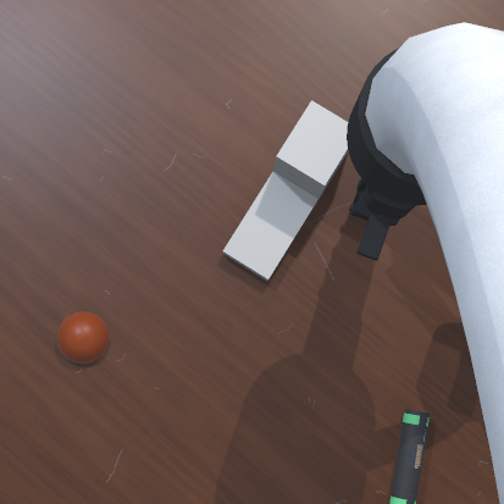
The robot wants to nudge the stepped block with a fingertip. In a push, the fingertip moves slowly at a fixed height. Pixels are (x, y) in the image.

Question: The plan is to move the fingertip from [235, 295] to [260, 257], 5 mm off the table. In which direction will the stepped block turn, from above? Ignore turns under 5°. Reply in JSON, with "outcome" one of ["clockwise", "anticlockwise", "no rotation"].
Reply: {"outcome": "no rotation"}
